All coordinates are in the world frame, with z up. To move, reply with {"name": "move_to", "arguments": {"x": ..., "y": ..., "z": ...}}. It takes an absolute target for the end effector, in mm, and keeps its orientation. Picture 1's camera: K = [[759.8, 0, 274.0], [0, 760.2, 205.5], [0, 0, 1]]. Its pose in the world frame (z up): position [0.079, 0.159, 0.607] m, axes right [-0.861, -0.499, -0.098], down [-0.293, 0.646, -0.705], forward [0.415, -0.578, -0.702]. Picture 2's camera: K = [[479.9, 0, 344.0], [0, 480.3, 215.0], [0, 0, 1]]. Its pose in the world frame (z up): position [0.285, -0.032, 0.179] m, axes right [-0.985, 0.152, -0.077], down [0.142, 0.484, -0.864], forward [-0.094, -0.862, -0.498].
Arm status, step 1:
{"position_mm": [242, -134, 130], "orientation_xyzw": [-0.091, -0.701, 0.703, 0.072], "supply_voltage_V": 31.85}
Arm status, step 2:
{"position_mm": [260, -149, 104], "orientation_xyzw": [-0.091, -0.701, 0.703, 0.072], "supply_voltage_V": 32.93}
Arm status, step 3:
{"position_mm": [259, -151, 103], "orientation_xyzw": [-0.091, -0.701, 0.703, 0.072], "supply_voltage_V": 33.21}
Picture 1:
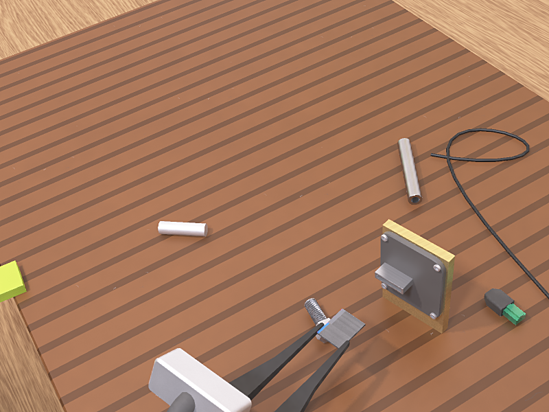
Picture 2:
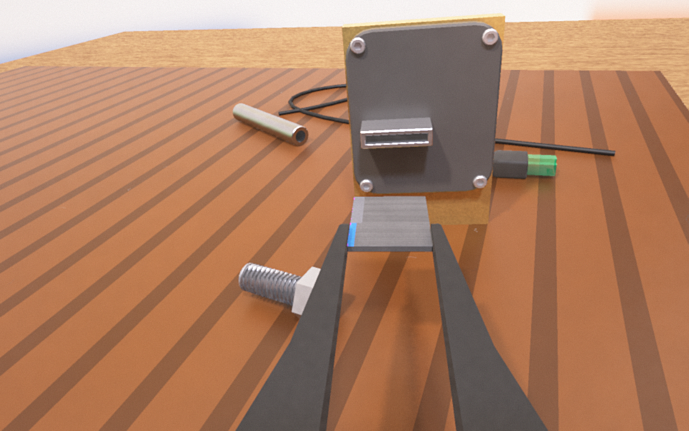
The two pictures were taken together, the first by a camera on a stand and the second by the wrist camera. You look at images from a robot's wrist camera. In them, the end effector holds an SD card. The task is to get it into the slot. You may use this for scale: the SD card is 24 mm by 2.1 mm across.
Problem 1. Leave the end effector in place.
{"name": "move_to", "arguments": {"x": 259, "y": -151, "z": 103}}

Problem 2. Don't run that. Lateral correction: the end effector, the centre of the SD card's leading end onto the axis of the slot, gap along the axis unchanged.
{"name": "move_to", "arguments": {"x": 256, "y": -150, "z": 108}}

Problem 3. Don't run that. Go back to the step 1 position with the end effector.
{"name": "move_to", "arguments": {"x": 242, "y": -134, "z": 130}}
